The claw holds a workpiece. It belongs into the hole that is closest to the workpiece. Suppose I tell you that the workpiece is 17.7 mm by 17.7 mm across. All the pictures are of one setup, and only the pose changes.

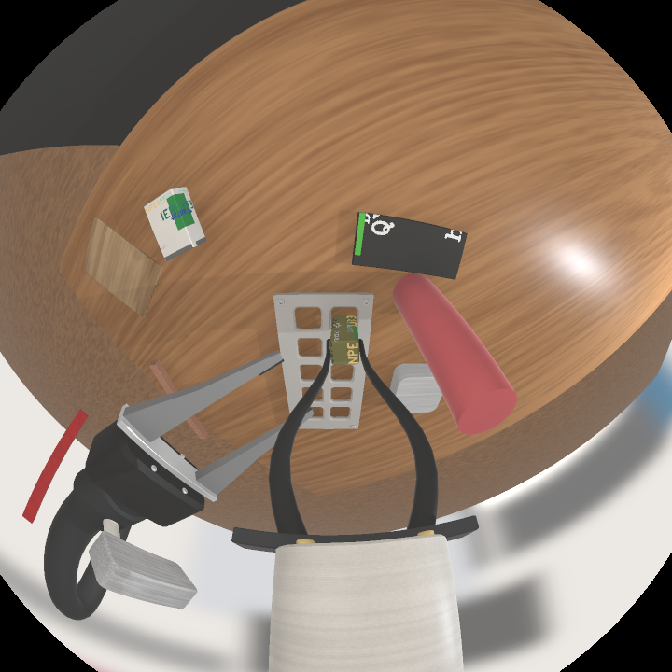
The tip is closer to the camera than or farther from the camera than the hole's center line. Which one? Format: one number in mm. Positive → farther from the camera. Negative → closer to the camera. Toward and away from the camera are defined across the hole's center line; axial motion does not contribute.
0.6
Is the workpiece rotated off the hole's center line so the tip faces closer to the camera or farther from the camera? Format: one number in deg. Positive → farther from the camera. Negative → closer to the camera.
3.8
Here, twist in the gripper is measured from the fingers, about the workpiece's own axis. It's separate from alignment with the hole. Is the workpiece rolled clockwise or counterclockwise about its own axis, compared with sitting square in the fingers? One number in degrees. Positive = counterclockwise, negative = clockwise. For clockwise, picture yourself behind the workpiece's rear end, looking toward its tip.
4.6
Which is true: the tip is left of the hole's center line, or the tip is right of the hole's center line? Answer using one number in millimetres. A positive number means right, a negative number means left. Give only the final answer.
0.3
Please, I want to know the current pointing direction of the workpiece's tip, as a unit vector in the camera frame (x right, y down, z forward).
[0.06, -0.51, 0.86]

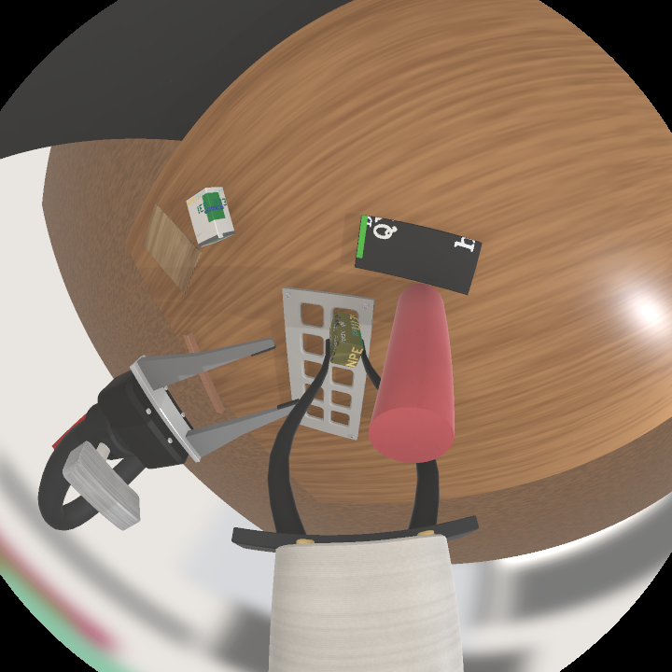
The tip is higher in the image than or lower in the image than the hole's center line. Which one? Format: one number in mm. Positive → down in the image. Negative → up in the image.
-2.2
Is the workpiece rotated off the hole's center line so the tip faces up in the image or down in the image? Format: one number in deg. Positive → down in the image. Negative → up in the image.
-4.3
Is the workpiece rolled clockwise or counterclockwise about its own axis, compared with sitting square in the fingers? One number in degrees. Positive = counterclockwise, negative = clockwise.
-15.9
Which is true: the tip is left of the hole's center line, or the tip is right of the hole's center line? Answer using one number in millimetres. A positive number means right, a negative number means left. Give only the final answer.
1.4
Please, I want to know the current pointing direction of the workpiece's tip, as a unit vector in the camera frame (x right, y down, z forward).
[0.00, -0.57, 0.82]
